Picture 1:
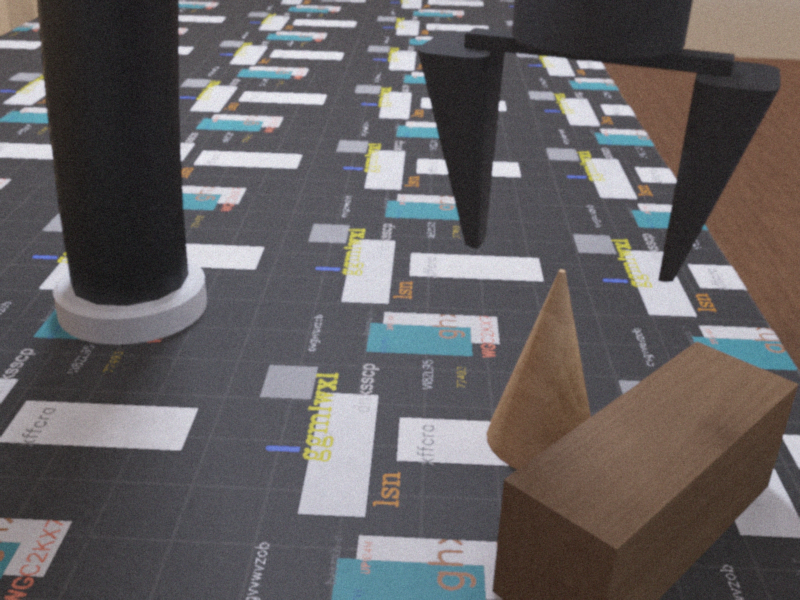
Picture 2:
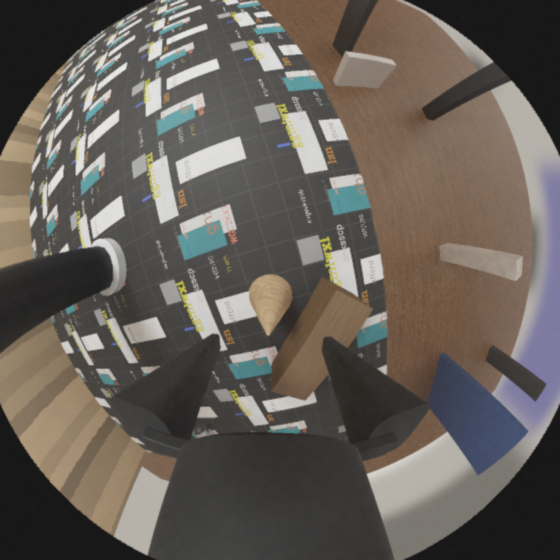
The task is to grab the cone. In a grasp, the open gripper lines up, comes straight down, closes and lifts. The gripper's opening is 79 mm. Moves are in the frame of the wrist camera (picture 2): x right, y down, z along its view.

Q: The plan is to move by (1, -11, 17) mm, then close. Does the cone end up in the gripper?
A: Yes.

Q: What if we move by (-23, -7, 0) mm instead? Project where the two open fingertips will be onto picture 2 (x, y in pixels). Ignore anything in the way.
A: (193, 330) and (293, 335)

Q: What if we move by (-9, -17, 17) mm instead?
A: (215, 315) and (308, 318)

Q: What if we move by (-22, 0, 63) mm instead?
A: (218, 322) and (290, 325)

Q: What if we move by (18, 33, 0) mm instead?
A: (245, 380) and (341, 379)
